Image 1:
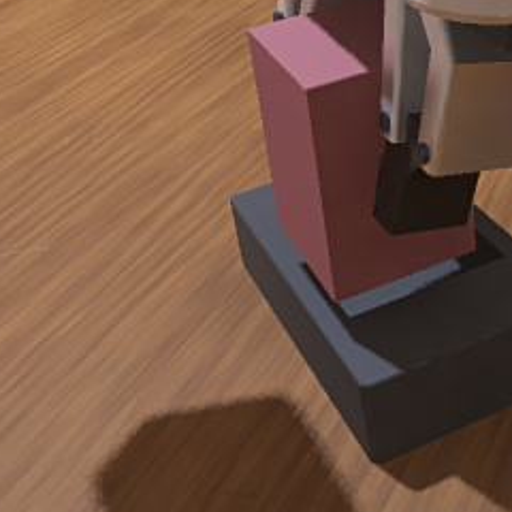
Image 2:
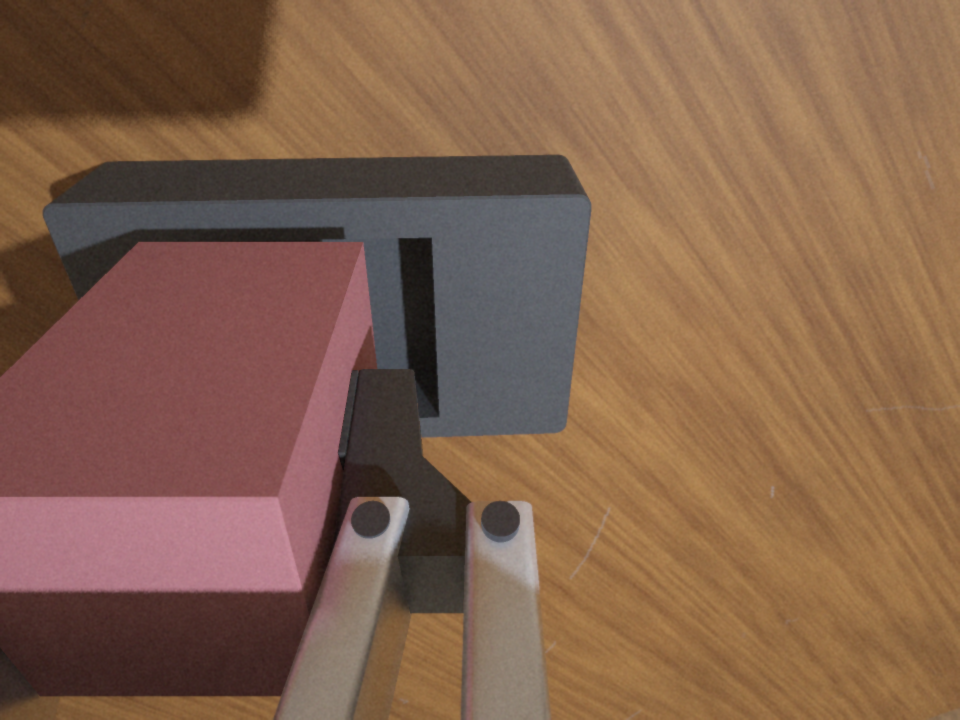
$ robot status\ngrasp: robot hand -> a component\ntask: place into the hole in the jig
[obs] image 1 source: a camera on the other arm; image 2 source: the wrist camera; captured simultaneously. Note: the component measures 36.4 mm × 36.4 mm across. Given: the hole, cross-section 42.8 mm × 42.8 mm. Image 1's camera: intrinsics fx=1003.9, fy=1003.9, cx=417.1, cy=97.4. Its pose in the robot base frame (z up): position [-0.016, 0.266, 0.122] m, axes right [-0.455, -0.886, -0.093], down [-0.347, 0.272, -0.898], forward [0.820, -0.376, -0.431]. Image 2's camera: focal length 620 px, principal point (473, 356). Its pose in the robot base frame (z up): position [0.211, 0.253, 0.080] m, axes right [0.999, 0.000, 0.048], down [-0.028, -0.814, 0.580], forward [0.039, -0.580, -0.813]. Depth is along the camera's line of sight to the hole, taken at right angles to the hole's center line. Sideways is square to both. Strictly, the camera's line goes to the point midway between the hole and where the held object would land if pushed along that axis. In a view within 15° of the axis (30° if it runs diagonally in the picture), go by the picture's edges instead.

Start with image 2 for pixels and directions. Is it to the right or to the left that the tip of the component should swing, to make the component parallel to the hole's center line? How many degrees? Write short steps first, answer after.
Tip at (272, 334)
50 mm back along its center line: (156, 577)
If it were straight, that would be at (177, 576)
The difference has a component of 20.6 px to the left
At about 9.39 px/mm, that's 20.6 / 9.39 = 2.2 mm
Its tail end leans asin(2.2 / 50) = 3° that way, so its tip points to the right
=> Left, 3°
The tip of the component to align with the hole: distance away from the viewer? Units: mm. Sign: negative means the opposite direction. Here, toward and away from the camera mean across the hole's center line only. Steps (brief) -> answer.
Image 2: tip at (272, 334), hole at (328, 339)
Image 1: tip at (374, 237), hole at (391, 244)
Let g be the gap along the axis, d the offset away from image 2's camera, and s the offset to the right in image 2
s ≈ -9.9 mm
In image 2 it looks 1.6 mm out along the axis: 0.58 g + 0.82 d + 0.06 s = 1.6
In image 1 it looks 2.2 mm out along the axis: 0.83 g - 0.01 d + 0.55 s = 2.2
Solving: g = 9.2 mm, d = -3.8 mm
=> 3.8
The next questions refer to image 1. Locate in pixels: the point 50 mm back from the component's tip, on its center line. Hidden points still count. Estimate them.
(353, 54)
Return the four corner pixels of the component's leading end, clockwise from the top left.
(279, 224), (406, 181), (475, 250), (335, 304)
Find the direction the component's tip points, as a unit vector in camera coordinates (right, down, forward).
[0.07, 0.88, 0.47]
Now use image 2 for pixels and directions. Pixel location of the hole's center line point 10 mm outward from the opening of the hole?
(320, 369)
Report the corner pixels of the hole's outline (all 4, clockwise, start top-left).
(190, 242), (431, 237), (439, 417), (242, 423)
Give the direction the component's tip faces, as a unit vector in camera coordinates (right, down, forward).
[0.00, -0.58, 0.81]
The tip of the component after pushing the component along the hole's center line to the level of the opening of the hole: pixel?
(282, 308)
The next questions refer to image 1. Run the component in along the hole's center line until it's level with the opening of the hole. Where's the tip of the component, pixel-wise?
(378, 268)
